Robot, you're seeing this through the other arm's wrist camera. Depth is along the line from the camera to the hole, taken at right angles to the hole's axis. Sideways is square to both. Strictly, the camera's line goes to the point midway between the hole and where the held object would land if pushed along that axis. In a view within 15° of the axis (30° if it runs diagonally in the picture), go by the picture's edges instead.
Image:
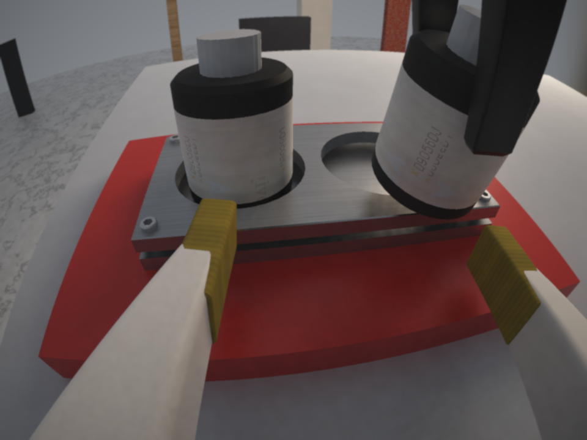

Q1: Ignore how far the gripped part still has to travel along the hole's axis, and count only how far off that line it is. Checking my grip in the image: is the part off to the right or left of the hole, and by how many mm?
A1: Right, 18 mm
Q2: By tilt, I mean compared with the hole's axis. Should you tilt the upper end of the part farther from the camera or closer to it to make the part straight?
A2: farther
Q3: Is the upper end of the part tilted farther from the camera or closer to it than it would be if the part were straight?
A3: closer
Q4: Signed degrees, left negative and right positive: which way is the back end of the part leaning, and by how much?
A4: +8.7°
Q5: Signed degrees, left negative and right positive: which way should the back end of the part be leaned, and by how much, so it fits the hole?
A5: -8.7°
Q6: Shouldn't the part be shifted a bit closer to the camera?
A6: No
